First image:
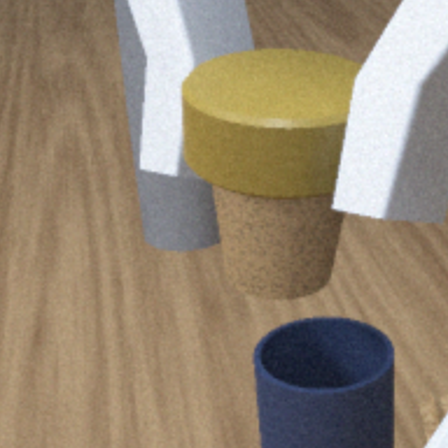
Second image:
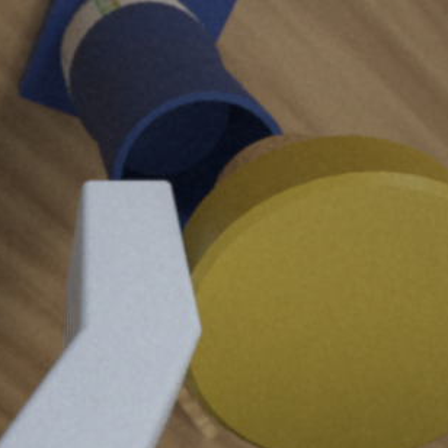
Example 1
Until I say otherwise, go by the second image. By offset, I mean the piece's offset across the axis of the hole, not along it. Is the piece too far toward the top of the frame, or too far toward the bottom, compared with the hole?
Too far toward the top
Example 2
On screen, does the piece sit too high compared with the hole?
Yes
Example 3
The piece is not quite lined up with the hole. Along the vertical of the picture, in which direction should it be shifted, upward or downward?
Downward
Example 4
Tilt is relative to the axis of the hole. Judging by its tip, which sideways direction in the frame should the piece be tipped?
Left
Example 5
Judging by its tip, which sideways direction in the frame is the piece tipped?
Right
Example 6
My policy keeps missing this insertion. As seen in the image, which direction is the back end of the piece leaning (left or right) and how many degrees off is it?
Left, 6 degrees
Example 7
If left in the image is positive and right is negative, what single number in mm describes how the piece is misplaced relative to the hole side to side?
-7.8 mm
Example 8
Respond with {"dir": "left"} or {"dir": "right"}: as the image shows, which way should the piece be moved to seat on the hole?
{"dir": "left"}
